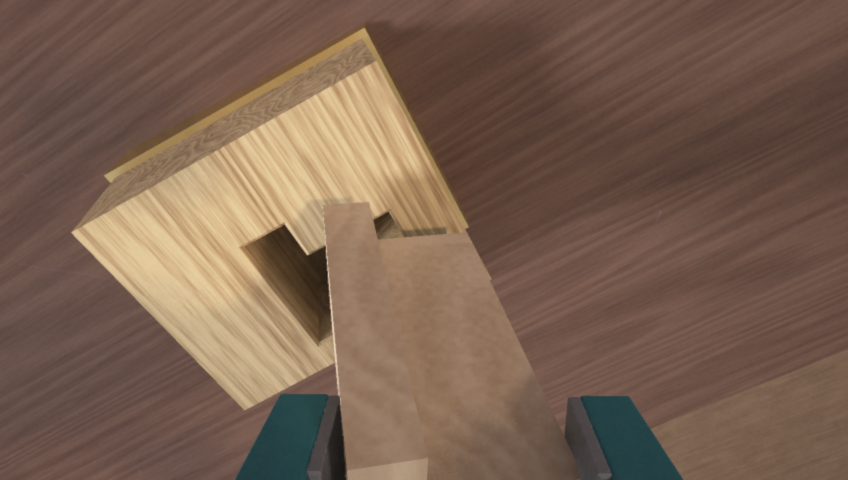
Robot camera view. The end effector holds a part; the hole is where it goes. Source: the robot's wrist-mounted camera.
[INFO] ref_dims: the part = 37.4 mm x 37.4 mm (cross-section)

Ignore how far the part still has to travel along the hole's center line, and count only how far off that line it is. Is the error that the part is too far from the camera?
No
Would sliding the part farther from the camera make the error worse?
No
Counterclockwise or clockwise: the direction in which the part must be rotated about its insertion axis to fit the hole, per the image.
counterclockwise
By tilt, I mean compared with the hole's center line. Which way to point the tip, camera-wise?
Away from the camera.
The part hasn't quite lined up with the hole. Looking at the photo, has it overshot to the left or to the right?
It has overshot to the right.
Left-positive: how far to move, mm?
15.2 mm
